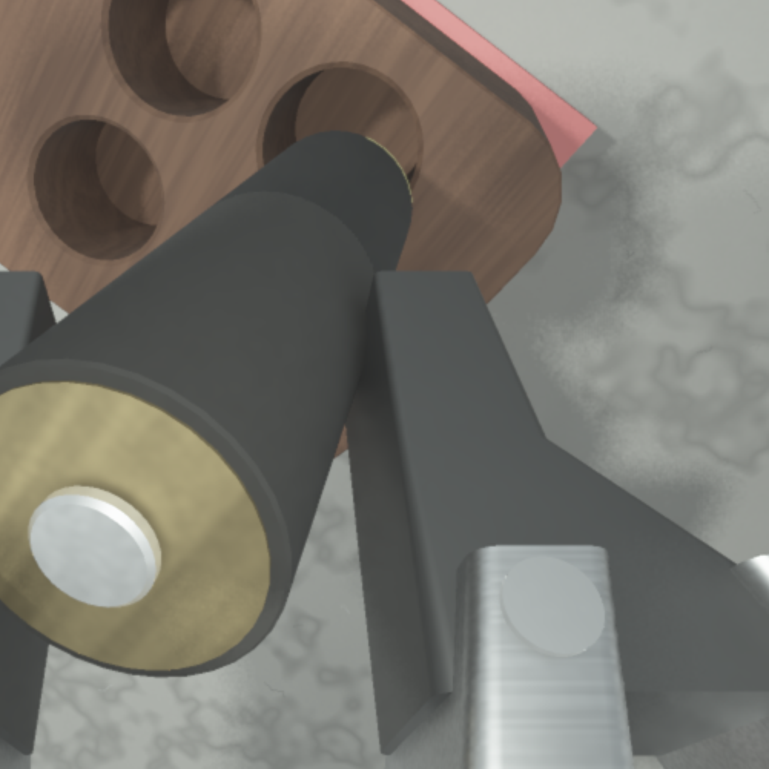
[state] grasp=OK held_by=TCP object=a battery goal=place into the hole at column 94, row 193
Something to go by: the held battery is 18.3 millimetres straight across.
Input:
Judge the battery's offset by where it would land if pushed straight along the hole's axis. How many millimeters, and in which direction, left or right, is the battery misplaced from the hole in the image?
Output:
33.1 mm, right
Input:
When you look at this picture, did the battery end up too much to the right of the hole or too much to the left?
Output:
right
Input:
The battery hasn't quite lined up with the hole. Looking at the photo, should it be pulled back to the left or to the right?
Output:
It should be pulled back to the left.
